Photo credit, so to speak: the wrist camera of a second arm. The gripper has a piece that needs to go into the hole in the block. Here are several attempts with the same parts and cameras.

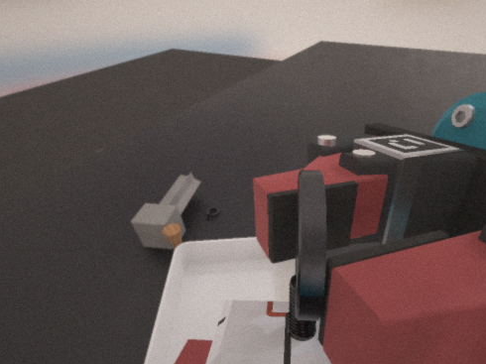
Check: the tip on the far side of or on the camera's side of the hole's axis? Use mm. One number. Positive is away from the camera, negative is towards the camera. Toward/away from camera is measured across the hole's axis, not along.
0.0
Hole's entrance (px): [301, 328]
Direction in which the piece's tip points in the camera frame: [-0.01, 0.85, 0.53]

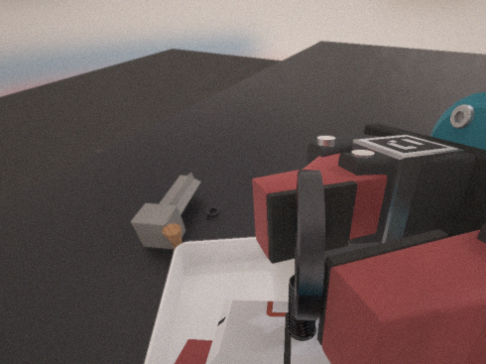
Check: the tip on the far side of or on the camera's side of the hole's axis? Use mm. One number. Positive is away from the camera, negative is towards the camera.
0.0
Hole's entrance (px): [301, 328]
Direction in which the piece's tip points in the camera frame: [0.00, 0.85, 0.52]

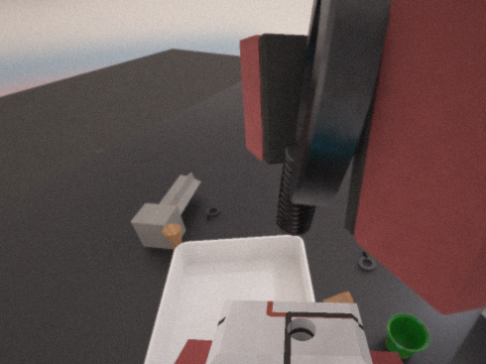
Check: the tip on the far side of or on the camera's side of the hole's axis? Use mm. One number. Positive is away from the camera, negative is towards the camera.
-1.0
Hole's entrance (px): [301, 328]
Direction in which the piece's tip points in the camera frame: [-0.12, 0.63, 0.76]

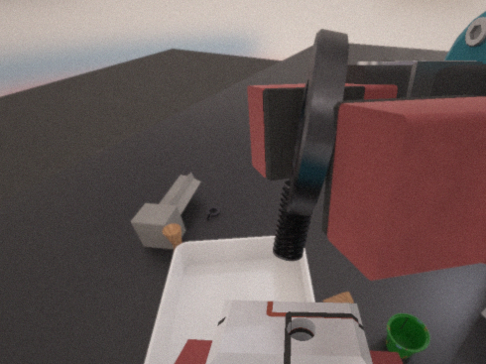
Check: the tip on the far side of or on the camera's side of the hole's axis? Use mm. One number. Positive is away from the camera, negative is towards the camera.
1.5
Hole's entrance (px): [301, 328]
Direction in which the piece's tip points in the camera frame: [-0.16, 0.89, 0.44]

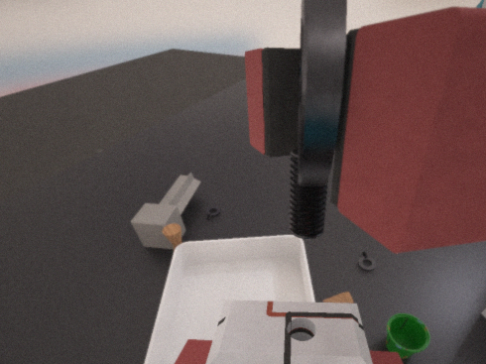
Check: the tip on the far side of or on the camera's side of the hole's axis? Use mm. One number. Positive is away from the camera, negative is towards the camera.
0.0
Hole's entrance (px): [301, 328]
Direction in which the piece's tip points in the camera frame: [0.00, 0.86, 0.52]

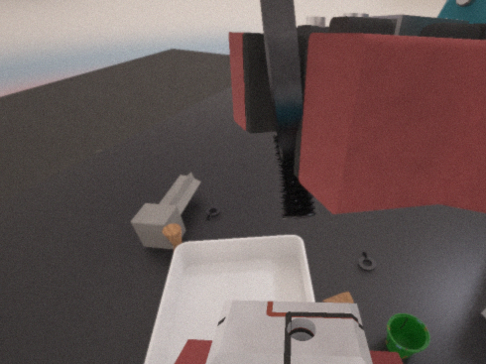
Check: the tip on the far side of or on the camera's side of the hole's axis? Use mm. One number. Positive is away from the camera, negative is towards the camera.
0.7
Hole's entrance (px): [301, 328]
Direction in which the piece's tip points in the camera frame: [0.11, 0.97, 0.22]

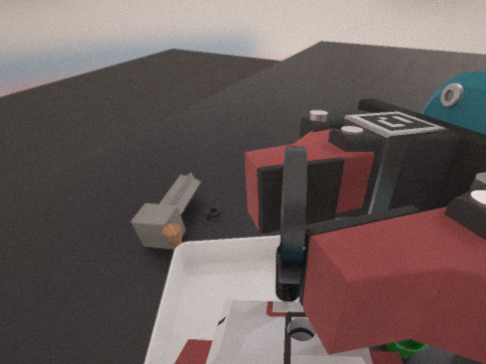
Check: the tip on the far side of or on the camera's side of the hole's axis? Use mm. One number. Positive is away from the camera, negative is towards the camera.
6.9
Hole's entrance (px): [301, 328]
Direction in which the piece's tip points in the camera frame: [-0.03, 0.80, 0.60]

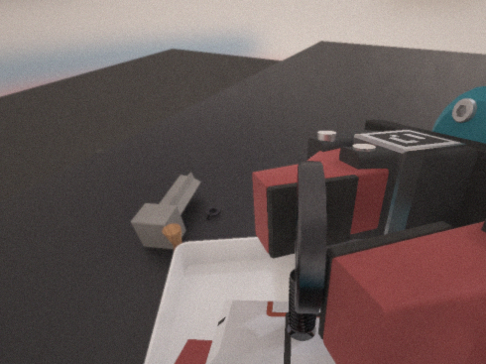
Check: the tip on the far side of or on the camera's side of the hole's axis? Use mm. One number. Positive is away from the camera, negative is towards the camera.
0.0
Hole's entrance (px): [301, 328]
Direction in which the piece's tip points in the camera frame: [0.00, 0.85, 0.52]
